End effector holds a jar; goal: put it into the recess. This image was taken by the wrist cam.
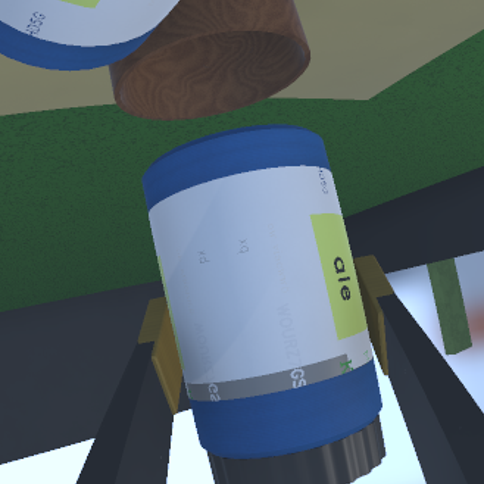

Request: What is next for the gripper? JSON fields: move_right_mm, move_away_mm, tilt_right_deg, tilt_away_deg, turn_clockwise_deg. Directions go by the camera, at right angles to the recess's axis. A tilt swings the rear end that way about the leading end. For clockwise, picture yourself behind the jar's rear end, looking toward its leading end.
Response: {"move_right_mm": 0.3, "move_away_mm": 0.2, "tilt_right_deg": 1, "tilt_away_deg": 0, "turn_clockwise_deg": 0}

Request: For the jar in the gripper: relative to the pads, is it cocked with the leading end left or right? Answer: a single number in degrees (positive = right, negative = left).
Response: -1
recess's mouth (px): (213, 79)
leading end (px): (231, 157)
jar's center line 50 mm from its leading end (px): (269, 325)
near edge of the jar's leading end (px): (224, 130)
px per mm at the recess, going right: 3.3
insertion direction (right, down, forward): [-0.23, -0.97, 0.00]
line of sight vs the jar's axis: 74°
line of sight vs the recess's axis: 65°
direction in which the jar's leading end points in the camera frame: [-0.22, -0.98, 0.00]
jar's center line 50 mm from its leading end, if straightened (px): (271, 324)
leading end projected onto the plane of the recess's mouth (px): (212, 79)
